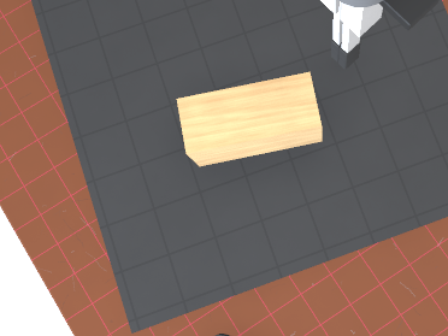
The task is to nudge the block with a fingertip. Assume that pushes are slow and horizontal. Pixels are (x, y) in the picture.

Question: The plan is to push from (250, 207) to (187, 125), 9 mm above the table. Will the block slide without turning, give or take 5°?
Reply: No.
